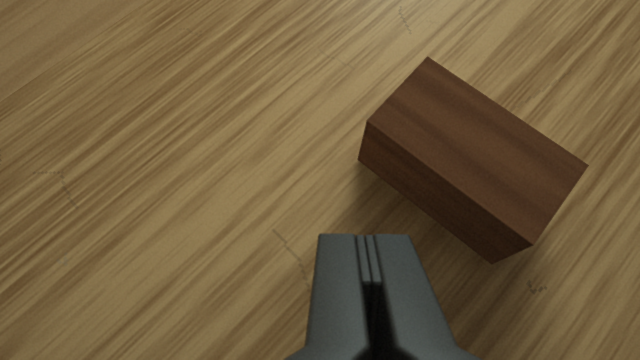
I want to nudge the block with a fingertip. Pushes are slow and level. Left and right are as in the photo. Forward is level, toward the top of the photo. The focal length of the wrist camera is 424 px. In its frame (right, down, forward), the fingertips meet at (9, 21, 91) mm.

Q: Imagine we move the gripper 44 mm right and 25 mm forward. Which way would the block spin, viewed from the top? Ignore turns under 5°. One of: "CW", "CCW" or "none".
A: CCW

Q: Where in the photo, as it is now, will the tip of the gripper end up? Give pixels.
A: (543, 172)

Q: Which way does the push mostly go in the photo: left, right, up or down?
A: right

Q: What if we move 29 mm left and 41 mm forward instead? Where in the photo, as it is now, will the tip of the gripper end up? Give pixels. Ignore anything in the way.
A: (238, 111)
